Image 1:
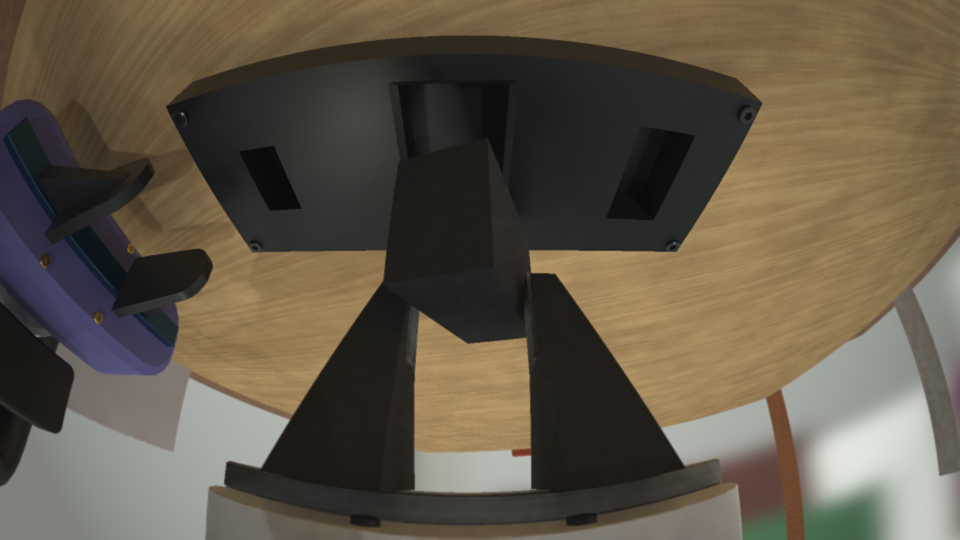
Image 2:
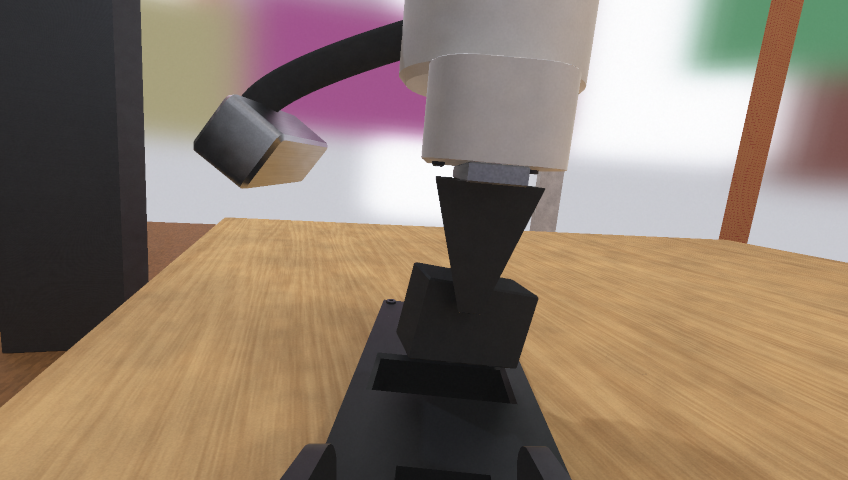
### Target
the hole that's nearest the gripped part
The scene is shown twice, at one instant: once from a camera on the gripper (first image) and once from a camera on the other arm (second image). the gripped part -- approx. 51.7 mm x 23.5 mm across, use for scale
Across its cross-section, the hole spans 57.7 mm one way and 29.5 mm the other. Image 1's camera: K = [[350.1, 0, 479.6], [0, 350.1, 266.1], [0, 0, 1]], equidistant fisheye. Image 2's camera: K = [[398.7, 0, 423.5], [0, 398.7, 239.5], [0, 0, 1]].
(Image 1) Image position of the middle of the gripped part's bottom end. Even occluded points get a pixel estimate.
(474, 205)
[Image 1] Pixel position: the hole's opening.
(455, 170)
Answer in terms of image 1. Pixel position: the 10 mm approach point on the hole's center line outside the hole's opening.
(454, 192)
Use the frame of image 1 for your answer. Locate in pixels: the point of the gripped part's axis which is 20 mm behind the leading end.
(475, 264)
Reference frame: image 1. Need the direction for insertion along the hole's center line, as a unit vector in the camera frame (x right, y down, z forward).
[-0.01, -0.81, 0.58]
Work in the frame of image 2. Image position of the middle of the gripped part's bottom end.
(455, 351)
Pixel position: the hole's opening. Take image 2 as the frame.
(440, 375)
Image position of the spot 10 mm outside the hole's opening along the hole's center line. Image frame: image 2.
(443, 355)
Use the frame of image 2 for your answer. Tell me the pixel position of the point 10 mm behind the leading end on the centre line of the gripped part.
(460, 331)
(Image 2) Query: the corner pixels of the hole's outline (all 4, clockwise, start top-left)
(381, 354), (500, 366), (511, 401), (371, 387)
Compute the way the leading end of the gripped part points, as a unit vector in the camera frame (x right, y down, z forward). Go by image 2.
[-0.25, 0.96, 0.16]
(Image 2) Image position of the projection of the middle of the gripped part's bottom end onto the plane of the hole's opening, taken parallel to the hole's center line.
(452, 370)
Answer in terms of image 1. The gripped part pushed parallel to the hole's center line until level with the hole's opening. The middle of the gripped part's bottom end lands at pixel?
(473, 184)
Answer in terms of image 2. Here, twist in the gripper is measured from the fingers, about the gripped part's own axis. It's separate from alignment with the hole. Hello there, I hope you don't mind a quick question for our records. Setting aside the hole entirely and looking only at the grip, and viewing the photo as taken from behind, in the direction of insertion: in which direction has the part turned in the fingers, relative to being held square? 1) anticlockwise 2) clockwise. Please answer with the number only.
1
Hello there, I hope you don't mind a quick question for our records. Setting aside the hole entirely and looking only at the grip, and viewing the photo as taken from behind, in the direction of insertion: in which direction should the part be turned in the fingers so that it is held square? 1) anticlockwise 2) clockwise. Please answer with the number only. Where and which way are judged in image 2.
2
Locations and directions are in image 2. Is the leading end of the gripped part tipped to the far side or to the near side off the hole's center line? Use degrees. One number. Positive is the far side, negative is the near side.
-1
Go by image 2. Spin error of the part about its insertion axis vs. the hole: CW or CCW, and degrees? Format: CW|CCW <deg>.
CCW 19
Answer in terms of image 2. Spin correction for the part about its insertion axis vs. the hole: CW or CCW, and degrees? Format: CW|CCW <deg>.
CW 19
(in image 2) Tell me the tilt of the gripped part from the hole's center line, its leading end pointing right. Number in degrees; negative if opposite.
-9
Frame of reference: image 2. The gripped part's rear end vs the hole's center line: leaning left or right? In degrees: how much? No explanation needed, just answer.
9° right
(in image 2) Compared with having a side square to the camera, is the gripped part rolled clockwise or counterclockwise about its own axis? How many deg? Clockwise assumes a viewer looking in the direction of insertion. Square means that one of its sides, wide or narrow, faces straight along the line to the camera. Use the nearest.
28° counterclockwise
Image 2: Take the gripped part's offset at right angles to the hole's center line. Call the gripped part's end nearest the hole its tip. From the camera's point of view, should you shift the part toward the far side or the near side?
The near side
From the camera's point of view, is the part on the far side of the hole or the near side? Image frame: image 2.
The far side
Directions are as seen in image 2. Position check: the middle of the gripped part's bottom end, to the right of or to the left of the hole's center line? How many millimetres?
5 mm right
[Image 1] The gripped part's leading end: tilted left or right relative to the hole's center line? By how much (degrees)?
1° left
